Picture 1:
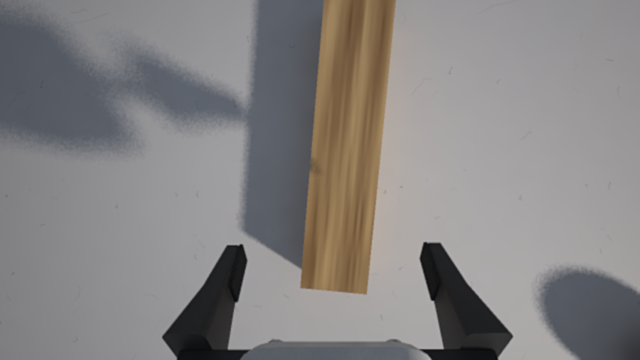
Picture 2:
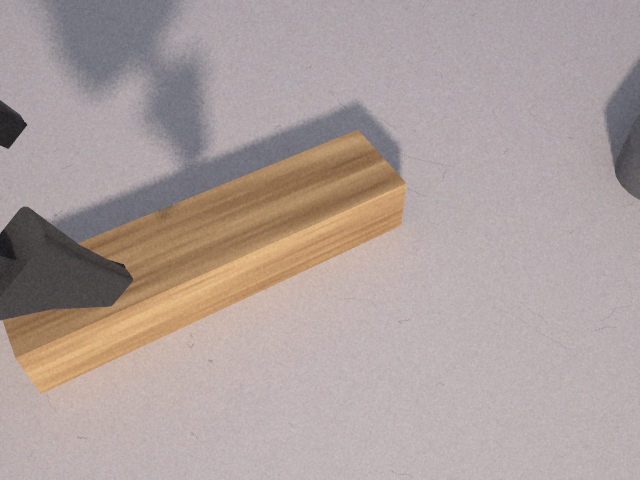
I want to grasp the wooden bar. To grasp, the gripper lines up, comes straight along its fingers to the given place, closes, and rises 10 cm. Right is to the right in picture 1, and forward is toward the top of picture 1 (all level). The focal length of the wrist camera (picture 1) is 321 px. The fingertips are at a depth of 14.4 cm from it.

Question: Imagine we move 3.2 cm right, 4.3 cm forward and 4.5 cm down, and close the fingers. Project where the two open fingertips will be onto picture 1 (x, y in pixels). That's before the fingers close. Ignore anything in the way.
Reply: (320, 156) and (458, 153)

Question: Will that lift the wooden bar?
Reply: No
